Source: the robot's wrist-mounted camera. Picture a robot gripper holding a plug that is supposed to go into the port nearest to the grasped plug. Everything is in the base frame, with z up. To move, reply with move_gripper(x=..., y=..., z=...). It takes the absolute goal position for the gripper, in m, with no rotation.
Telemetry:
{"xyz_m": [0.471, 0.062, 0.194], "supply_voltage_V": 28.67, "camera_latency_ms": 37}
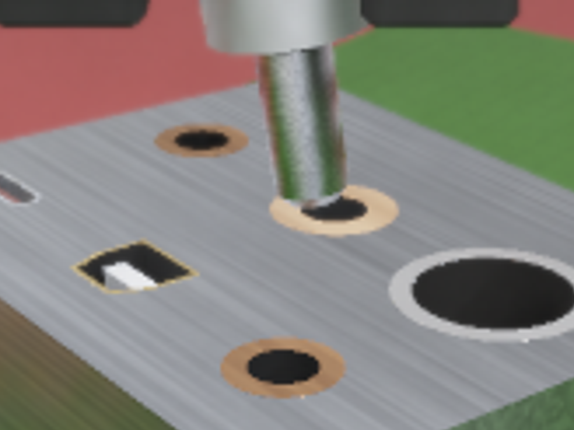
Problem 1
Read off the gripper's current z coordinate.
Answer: 0.194 m
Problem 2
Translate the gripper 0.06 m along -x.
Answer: move_gripper(x=0.411, y=0.062, z=0.194)
